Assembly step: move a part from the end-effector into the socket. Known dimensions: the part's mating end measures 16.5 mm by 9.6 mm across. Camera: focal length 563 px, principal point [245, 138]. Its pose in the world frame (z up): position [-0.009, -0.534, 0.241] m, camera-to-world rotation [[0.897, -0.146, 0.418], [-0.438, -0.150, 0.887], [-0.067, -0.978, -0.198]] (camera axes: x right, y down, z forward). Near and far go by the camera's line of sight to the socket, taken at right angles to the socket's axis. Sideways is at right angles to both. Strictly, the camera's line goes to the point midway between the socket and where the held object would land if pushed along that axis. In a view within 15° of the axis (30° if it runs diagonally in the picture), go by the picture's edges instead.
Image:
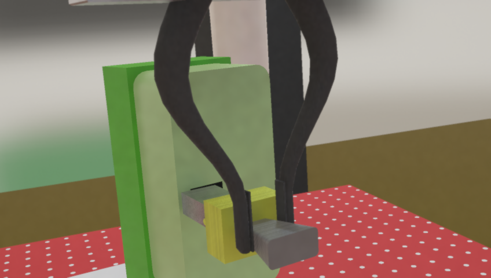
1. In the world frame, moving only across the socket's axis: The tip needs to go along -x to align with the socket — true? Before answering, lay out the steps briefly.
Move toward the bottom of the picture ≈ -2.8 mm, along [-0.52, -0.08, -0.85]
Move to the far side ≈ 5.3 mm, along [0.84, 0.13, -0.53]
x: -2.8 × -0.52 + 5.3 × 0.84 = 5.9 mm
Answer: no
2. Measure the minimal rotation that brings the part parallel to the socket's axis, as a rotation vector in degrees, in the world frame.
[0, 0, 4]
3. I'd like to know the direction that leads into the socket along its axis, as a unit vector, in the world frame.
[-0.15, 0.99, 0.00]
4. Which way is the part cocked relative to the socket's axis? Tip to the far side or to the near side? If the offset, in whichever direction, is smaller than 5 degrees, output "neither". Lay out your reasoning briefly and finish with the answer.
Tip at [198, 198]
50 mm back along its center line: [259, 230]
If it were straight, that would be at [267, 227]
The difference has a component of 5.3 px to the near side
At about 2.1 px/mm, that's 5.3 / 2.1 = 2.5 mm
Its back end leans asin(2.5 / 50) = 3° that way, so its tip points to the far side
Answer: neither
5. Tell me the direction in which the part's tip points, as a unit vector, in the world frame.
[-0.09, 1.00, 0.01]
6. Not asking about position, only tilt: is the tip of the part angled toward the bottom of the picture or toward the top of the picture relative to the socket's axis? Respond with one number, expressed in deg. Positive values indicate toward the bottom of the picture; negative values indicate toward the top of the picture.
-2
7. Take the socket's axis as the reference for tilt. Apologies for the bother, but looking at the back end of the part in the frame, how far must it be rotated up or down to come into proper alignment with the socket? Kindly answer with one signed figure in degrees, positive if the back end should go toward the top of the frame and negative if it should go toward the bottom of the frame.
+2°
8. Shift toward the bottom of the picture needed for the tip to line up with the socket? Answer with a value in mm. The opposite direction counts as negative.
-2.8
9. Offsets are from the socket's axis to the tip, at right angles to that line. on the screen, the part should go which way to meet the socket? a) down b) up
b
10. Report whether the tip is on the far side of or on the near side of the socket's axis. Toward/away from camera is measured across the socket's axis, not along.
near side
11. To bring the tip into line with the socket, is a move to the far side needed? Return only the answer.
yes
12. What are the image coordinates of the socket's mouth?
[207, 195]
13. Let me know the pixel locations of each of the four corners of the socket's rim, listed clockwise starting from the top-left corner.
[190, 189], [222, 181], [223, 201], [192, 210]
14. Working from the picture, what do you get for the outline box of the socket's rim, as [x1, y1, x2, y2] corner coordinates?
[190, 181, 223, 210]
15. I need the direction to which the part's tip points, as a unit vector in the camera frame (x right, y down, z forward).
[-0.52, -0.14, 0.84]
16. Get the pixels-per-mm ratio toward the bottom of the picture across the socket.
2.2
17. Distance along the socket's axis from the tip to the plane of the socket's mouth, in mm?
2.2 mm
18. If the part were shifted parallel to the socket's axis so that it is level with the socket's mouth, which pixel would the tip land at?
[195, 197]
